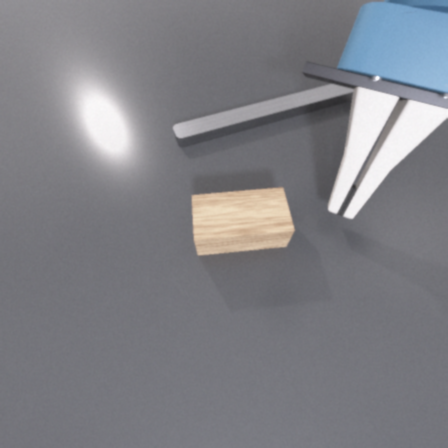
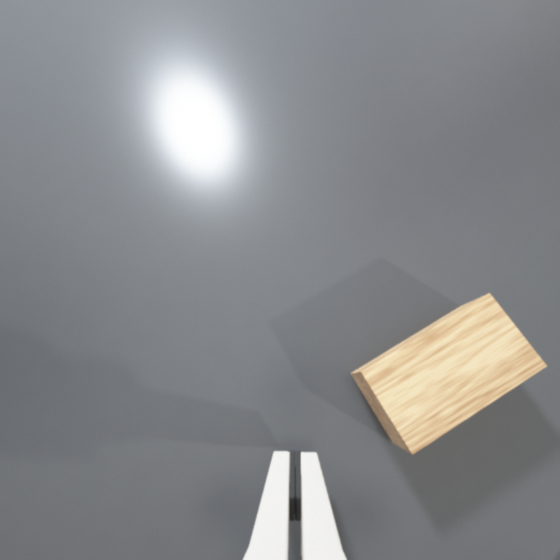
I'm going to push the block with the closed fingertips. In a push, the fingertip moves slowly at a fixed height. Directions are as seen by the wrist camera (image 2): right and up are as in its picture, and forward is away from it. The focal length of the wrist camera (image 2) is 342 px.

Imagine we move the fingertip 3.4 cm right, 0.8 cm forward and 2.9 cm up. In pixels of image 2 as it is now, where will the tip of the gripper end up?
(375, 381)

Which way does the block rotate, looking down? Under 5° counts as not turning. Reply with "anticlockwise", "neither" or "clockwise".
clockwise
